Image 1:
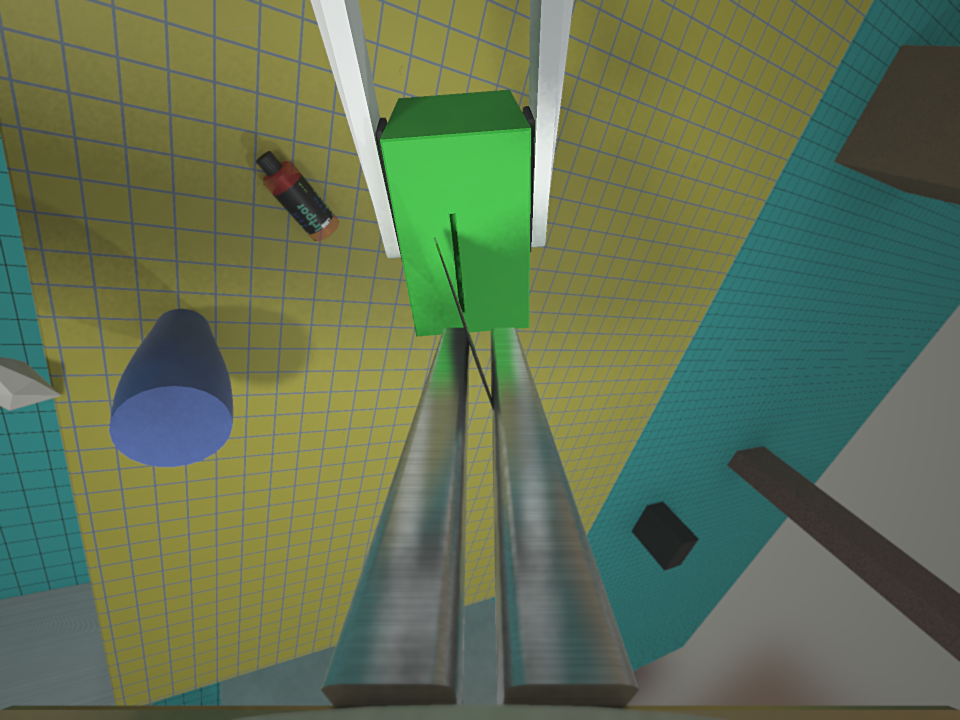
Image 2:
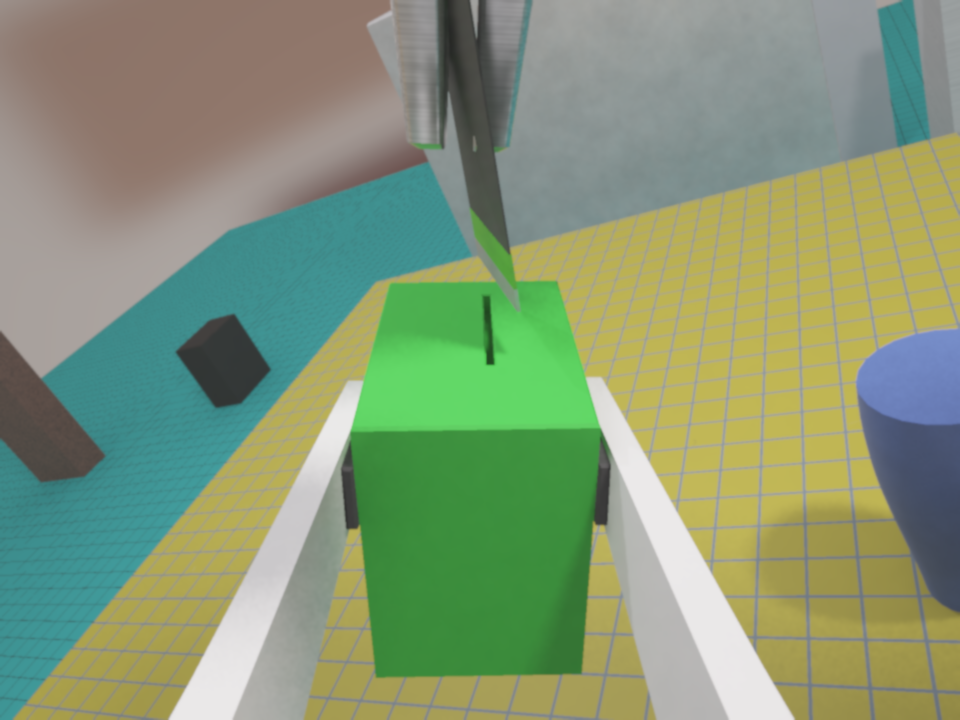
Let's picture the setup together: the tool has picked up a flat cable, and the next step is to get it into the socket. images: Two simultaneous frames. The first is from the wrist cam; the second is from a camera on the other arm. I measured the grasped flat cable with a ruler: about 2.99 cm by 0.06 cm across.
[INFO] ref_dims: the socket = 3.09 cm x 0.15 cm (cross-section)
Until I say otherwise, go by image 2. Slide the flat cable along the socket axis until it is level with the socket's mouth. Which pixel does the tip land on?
(497, 322)
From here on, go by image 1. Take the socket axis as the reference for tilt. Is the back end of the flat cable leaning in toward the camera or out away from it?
toward
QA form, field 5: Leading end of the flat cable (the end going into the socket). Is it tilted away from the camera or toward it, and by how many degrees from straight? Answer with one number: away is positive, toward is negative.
2°
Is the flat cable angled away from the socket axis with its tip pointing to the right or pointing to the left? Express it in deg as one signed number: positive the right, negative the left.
-9
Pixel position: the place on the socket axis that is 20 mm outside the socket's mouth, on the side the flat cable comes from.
(458, 305)
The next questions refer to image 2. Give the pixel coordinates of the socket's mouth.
(488, 325)
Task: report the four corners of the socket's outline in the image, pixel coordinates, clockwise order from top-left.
(483, 294), (490, 294), (495, 364), (486, 364)
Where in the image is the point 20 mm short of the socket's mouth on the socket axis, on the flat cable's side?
(488, 219)
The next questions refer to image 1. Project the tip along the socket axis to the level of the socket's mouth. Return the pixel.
(452, 272)
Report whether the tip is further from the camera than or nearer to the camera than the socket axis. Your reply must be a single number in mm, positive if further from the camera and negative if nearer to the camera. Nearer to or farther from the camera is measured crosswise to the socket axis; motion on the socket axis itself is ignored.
+1.5
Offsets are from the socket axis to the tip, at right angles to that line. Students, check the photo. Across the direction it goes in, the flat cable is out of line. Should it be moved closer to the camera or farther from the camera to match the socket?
Closer
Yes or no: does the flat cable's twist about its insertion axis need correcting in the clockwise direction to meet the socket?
Yes
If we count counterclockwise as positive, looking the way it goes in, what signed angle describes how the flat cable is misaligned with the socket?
12°
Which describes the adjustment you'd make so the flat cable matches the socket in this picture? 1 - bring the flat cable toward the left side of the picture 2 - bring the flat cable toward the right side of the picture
2
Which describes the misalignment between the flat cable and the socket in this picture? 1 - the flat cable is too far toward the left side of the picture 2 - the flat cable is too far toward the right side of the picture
1
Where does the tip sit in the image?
(452, 286)
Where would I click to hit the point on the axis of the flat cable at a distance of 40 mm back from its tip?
(483, 379)
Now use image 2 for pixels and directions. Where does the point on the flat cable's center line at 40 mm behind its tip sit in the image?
(456, 44)
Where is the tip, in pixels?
(497, 281)
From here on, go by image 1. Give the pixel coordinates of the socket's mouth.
(457, 267)
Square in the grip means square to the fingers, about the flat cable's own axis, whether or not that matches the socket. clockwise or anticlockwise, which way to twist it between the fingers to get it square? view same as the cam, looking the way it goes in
clockwise
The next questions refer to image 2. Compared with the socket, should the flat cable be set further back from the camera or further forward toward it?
Further forward
